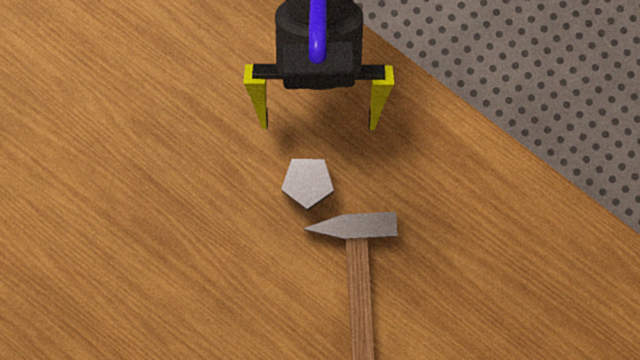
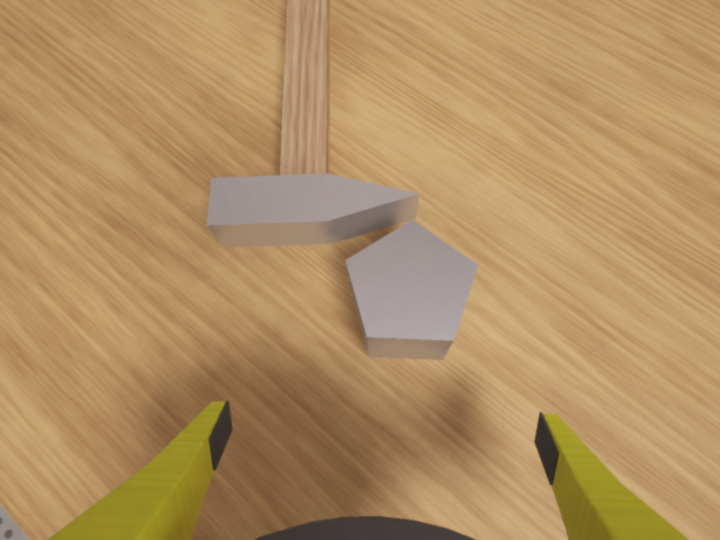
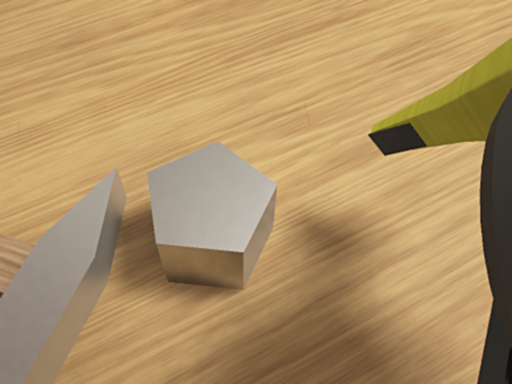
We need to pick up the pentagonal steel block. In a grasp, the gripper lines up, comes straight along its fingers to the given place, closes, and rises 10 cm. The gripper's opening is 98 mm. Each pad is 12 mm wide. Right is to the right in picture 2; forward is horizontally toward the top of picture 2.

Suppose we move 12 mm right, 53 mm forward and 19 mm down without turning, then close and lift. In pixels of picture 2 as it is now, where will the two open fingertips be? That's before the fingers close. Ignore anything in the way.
(286, 282) and (536, 288)

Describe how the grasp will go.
It's held firmly, and lifts cleanly.

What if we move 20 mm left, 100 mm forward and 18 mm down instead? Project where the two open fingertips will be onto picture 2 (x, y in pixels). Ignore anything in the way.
(217, 180) and (445, 183)

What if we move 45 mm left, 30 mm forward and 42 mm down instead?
(160, 352) and (389, 360)

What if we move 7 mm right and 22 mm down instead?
(266, 421) and (539, 431)
